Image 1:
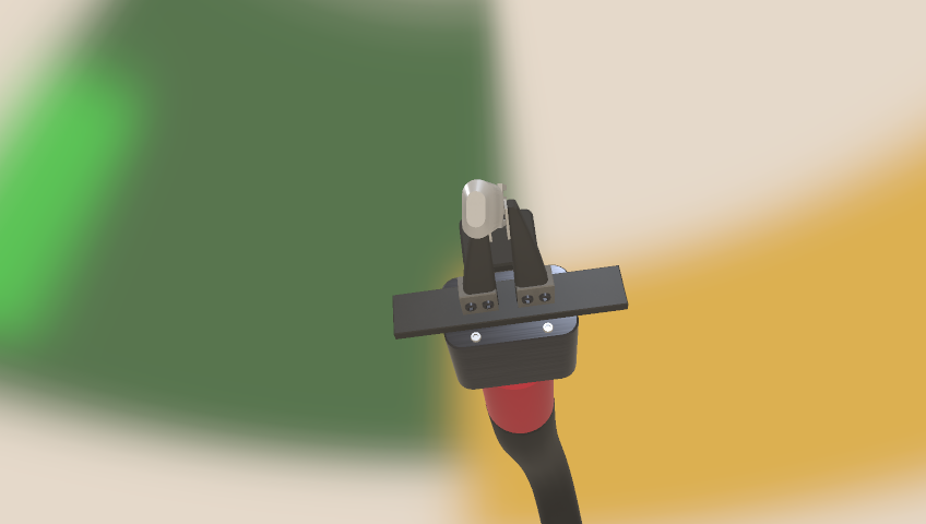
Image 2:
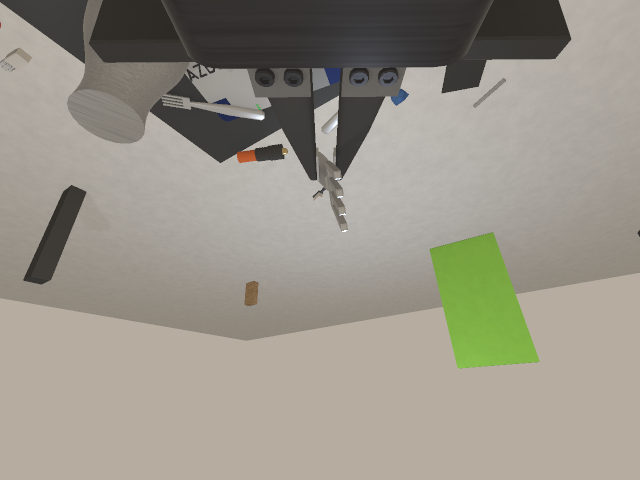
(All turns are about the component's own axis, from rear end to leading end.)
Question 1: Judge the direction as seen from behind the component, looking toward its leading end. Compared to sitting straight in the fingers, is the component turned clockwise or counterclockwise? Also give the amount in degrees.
counterclockwise, 8 degrees
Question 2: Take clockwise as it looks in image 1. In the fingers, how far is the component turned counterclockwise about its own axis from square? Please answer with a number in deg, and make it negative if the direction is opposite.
-8
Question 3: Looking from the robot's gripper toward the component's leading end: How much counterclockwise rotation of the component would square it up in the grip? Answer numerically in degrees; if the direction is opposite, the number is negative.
-8
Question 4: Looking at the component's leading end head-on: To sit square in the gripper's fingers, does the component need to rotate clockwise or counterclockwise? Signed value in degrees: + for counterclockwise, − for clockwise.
8
